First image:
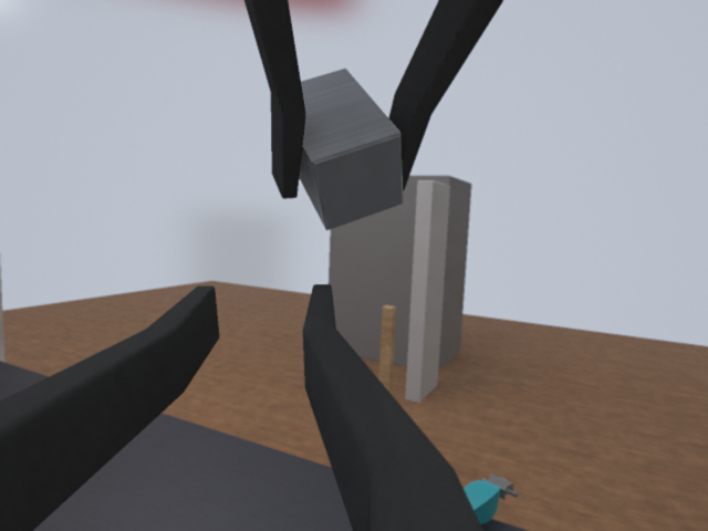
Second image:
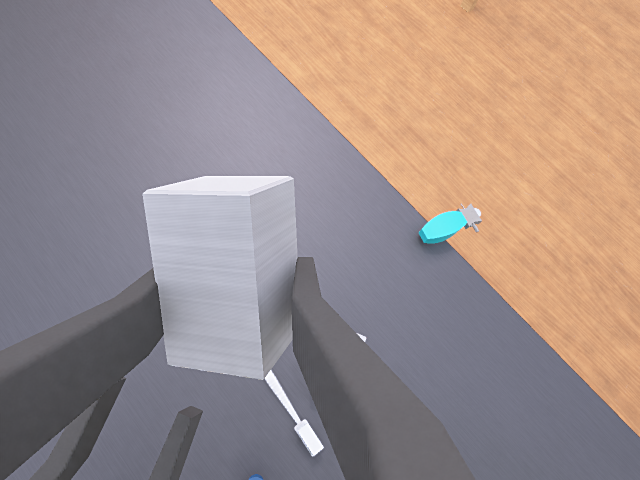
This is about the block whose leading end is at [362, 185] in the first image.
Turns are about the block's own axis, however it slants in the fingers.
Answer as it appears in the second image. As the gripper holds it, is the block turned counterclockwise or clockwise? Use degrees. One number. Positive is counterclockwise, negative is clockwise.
-17

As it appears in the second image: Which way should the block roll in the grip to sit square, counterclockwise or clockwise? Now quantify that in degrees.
17° counterclockwise

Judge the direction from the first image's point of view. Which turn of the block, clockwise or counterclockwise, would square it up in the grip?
clockwise

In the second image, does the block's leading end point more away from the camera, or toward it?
away
